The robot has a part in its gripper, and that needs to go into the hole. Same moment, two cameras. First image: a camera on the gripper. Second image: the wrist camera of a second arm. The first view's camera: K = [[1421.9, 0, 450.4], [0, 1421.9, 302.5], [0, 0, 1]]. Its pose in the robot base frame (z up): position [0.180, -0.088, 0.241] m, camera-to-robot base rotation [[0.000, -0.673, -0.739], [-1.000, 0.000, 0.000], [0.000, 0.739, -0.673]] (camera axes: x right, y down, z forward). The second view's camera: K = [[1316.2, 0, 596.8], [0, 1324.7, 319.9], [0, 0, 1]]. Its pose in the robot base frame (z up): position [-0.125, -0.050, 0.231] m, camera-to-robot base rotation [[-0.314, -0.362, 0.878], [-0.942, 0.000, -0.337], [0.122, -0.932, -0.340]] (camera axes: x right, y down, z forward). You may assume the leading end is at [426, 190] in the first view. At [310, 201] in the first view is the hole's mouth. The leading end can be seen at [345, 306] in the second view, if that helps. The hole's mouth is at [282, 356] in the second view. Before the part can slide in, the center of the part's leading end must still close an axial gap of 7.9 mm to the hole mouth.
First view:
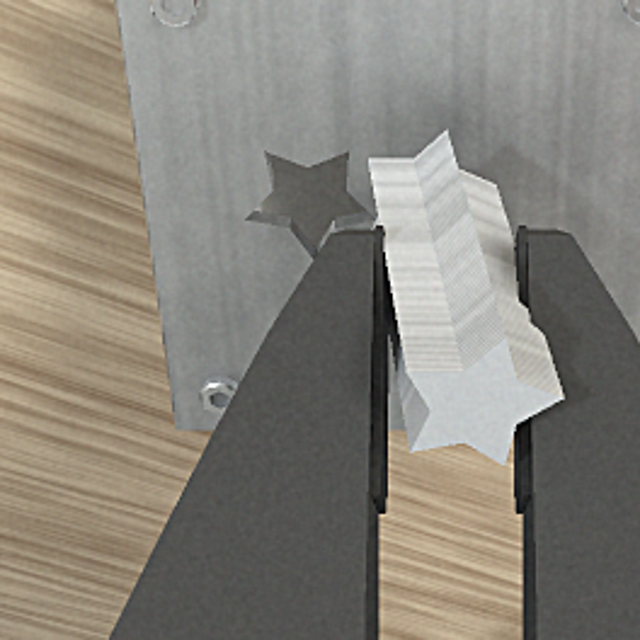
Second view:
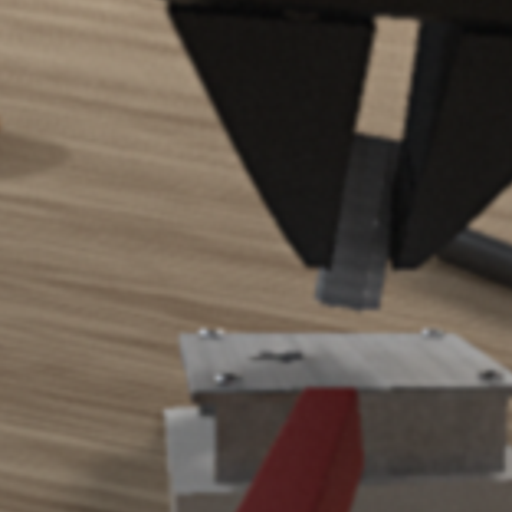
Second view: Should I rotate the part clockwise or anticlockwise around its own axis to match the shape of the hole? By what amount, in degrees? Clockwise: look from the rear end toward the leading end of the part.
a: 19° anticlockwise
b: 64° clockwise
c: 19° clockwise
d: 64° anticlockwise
c
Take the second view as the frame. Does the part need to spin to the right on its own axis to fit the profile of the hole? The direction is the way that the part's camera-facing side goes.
No
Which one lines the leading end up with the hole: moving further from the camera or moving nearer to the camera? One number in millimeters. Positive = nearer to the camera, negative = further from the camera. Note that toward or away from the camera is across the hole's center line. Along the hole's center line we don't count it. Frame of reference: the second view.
+7.3
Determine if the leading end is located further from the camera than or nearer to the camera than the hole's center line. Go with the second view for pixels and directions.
Further
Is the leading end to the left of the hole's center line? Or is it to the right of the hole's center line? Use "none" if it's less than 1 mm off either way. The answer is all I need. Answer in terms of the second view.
Right
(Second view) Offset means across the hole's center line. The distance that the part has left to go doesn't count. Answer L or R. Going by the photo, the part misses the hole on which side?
R
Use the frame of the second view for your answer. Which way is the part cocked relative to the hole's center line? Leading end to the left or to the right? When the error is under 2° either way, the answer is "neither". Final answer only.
Left
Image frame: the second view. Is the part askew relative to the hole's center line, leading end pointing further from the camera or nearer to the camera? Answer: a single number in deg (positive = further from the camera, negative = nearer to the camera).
-1
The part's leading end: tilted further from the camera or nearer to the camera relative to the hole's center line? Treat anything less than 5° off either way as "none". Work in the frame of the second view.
none
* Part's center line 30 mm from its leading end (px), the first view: [478, 404]
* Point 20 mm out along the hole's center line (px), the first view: [290, 323]
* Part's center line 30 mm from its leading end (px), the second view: [372, 136]
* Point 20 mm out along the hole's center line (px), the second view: [284, 238]
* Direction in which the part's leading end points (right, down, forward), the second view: [-0.18, 0.98, 0.10]
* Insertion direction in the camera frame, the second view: [-0.05, 0.99, 0.14]
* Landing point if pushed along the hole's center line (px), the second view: [344, 350]
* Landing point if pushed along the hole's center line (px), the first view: [427, 147]
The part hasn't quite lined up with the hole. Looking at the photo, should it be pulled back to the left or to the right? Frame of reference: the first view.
It should be pulled back to the left.
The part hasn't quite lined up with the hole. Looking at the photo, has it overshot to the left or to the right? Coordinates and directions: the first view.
It has overshot to the right.
